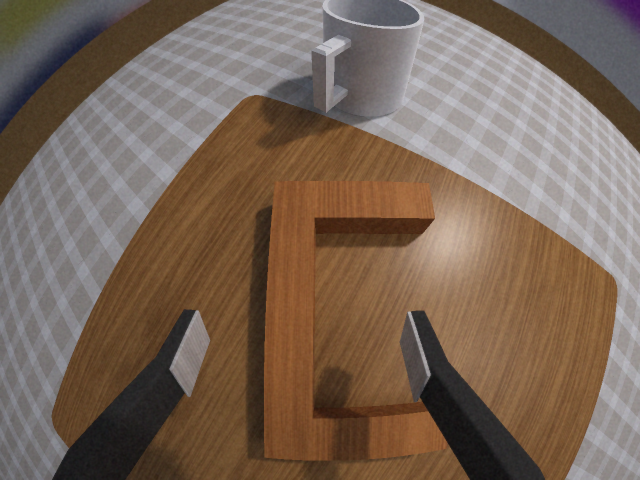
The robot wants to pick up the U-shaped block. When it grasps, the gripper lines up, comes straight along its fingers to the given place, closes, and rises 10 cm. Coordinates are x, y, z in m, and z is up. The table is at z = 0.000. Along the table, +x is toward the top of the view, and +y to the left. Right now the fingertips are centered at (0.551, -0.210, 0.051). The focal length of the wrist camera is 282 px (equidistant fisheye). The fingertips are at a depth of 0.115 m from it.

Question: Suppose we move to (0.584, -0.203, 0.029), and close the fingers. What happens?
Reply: It's held firmly, and lifts cleanly.
